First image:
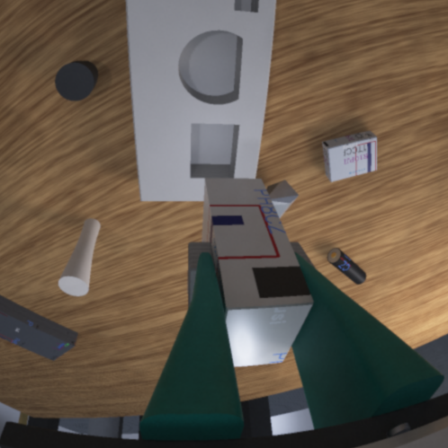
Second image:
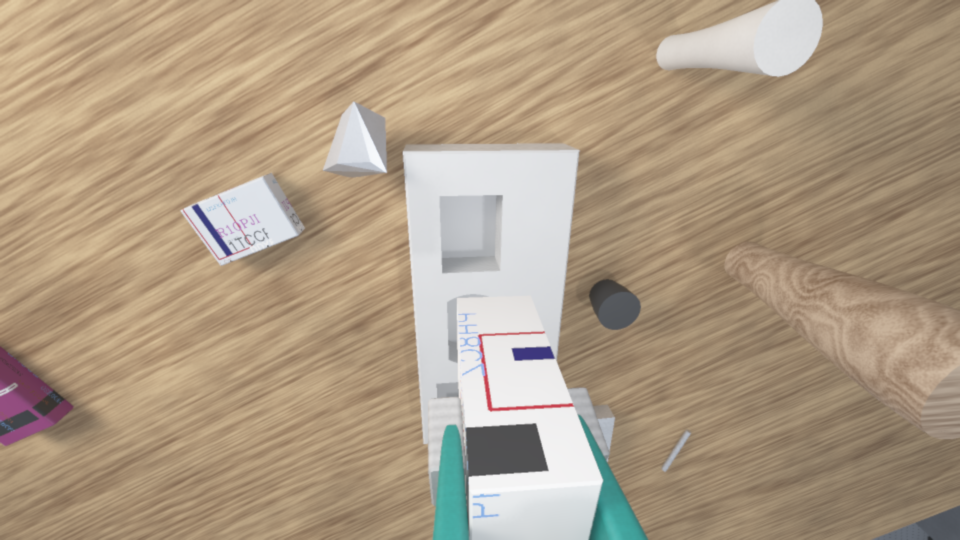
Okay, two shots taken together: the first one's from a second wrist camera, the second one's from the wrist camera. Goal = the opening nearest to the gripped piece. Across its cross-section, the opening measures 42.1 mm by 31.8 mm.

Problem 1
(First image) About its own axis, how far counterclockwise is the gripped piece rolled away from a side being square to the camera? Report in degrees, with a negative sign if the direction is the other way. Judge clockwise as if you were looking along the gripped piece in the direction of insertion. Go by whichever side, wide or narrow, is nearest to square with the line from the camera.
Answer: -17
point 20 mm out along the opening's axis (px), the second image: (475, 249)
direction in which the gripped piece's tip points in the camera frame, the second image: [-0.09, -0.45, 0.89]
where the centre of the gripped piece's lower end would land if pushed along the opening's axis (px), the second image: (471, 253)
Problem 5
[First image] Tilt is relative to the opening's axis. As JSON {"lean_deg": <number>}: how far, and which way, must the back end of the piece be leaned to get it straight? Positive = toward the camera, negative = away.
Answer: {"lean_deg": -2}
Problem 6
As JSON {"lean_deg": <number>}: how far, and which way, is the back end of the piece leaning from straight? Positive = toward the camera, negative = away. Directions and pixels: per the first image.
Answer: {"lean_deg": 2}
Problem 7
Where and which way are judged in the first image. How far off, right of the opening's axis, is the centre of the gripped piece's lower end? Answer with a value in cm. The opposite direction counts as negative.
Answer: +0.2
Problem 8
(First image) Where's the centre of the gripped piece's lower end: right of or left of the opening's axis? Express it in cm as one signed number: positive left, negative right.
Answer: -0.2
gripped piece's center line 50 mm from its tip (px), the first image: (250, 296)
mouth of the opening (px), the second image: (471, 235)
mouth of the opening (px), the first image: (213, 152)
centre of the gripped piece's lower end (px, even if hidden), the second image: (492, 339)
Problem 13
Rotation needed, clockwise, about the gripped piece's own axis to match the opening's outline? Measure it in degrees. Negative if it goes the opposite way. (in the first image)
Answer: 0
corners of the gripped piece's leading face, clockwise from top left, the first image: (205, 178), (259, 179), (249, 238), (202, 239)
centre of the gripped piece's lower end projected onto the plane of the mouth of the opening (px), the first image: (214, 139)
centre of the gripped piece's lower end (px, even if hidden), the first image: (229, 211)
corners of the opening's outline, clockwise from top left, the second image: (439, 196), (502, 194), (500, 271), (442, 273)
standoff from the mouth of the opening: 7.9 cm
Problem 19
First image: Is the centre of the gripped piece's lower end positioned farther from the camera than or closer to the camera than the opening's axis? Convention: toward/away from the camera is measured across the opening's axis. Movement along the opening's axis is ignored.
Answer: closer
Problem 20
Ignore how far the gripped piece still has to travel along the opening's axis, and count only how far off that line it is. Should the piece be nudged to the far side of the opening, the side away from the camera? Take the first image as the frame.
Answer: Yes
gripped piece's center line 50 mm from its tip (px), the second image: (516, 466)
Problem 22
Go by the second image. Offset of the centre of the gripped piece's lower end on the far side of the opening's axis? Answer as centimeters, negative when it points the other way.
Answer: +1.0
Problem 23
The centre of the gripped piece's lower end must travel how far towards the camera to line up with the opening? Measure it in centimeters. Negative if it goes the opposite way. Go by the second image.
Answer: +1.0
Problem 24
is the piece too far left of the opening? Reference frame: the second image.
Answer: yes
